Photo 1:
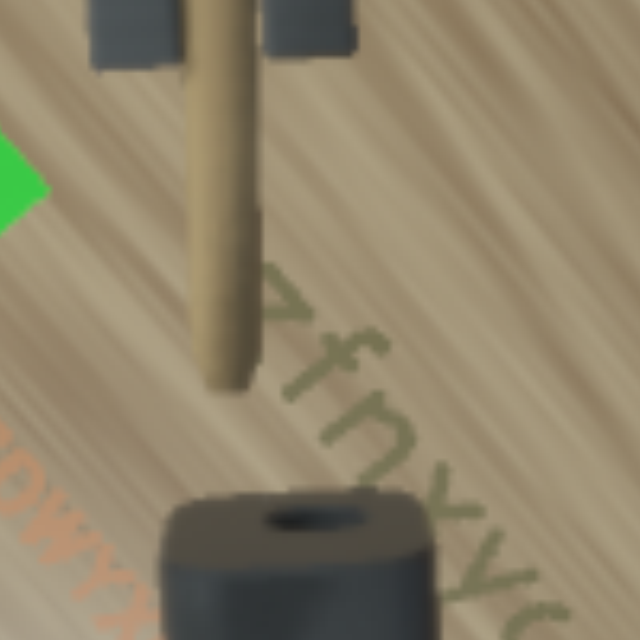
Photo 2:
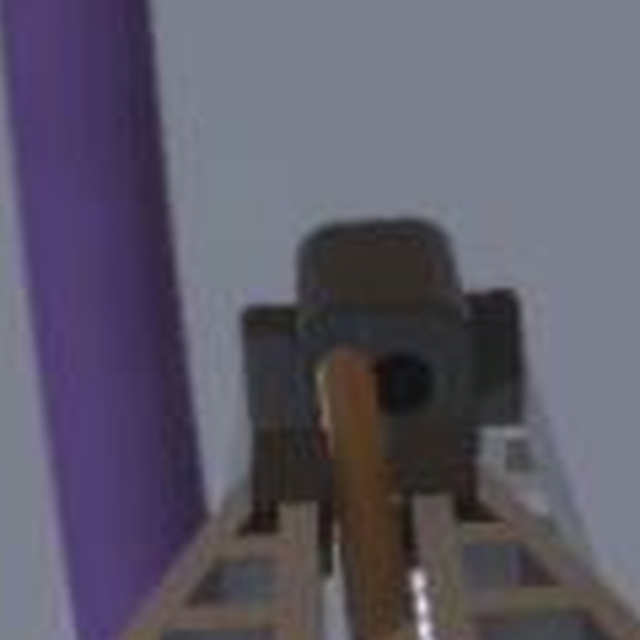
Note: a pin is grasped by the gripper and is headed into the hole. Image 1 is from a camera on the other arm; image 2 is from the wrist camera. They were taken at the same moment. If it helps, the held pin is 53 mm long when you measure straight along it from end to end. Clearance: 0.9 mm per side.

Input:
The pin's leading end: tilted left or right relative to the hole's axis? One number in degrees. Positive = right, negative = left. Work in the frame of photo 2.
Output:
-2.1
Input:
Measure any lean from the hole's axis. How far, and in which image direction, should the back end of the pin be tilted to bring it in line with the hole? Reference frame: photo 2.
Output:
2.1° to the left
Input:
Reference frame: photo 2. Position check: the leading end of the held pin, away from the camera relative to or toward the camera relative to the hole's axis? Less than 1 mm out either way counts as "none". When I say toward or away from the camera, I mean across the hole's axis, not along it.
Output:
toward
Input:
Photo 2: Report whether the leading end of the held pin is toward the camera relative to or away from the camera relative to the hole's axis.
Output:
toward
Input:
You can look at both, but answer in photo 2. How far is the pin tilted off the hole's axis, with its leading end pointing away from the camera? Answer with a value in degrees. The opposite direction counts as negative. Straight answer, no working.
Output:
-1.1
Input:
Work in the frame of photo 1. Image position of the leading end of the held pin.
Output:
[228, 390]
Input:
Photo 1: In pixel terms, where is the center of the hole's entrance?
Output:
[316, 517]
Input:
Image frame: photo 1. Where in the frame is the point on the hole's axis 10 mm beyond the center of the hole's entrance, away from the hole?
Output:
[309, 383]
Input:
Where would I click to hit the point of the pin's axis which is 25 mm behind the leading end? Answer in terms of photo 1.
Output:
[220, 58]
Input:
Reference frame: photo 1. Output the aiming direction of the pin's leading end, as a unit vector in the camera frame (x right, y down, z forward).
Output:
[0.03, 0.98, 0.20]
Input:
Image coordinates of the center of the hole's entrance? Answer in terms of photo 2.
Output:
[402, 385]
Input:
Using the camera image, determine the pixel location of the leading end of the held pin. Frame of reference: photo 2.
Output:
[343, 360]
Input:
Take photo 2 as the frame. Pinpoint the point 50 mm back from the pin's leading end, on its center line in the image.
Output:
[381, 616]
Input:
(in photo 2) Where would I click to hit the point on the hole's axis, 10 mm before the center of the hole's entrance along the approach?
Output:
[407, 424]
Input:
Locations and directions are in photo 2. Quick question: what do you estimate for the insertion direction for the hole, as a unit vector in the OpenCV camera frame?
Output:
[0.03, -0.31, 0.95]
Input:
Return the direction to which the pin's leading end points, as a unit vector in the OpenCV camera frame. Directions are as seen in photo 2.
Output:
[-0.01, -0.32, 0.95]
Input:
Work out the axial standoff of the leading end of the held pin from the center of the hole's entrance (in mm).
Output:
8.5 mm
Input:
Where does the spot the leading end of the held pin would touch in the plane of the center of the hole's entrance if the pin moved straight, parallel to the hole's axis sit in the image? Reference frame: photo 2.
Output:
[341, 330]
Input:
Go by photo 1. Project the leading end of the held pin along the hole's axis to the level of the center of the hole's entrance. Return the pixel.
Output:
[234, 499]
